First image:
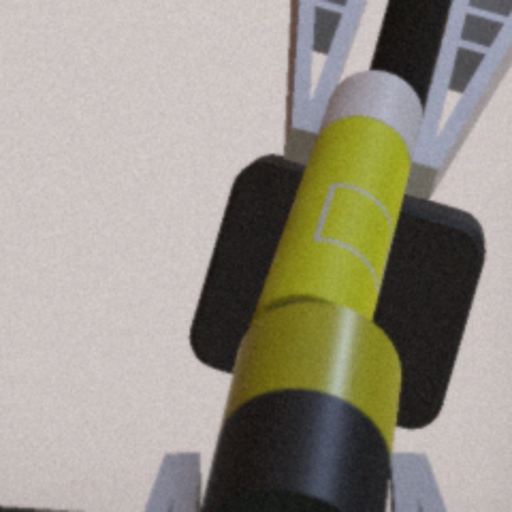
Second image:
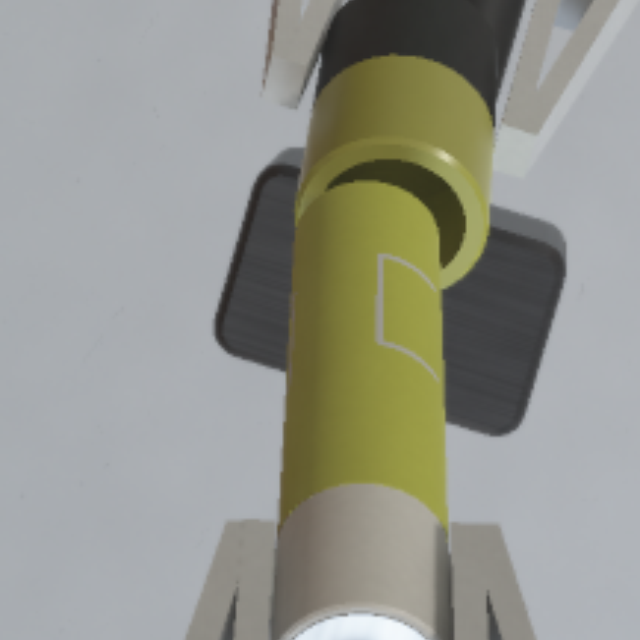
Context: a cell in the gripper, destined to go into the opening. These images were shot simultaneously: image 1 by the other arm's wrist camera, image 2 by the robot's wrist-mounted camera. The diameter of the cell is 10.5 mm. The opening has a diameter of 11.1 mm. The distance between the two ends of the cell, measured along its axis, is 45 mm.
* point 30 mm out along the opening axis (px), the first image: (351, 183)
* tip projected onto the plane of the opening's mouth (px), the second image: (371, 206)
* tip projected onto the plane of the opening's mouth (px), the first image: (299, 374)
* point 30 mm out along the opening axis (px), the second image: (359, 489)
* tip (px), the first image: (305, 345)
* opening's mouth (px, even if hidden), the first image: (319, 367)
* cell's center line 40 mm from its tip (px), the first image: (370, 128)
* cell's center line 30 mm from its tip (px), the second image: (363, 515)
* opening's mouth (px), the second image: (390, 222)

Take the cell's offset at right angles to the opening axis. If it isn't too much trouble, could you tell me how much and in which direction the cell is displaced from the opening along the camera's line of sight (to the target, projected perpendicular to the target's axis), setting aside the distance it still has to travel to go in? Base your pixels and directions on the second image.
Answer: 1.1 mm toward the camera

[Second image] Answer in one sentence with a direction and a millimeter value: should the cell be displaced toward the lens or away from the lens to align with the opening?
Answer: It should be displaced 1.1 mm away from the lens.
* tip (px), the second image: (366, 239)
